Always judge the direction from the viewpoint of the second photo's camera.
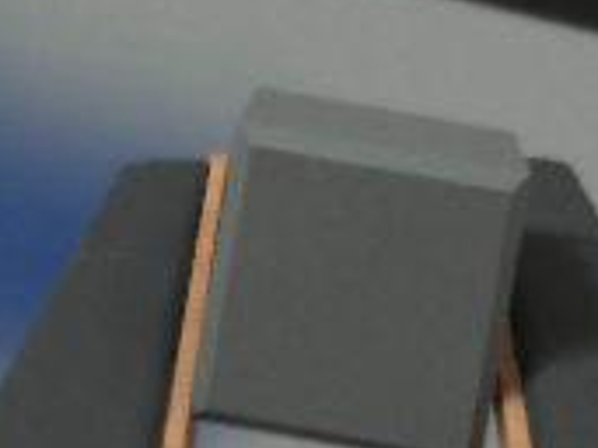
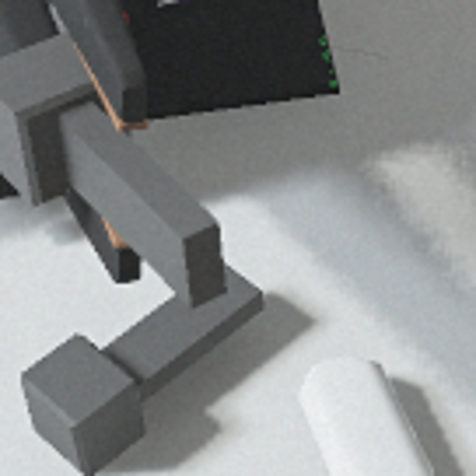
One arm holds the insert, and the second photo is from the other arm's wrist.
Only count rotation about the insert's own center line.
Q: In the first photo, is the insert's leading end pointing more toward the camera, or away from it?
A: Away

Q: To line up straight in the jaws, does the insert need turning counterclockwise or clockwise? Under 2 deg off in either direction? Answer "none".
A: Clockwise

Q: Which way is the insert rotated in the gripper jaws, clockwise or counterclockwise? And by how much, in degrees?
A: Counterclockwise, 10 deg
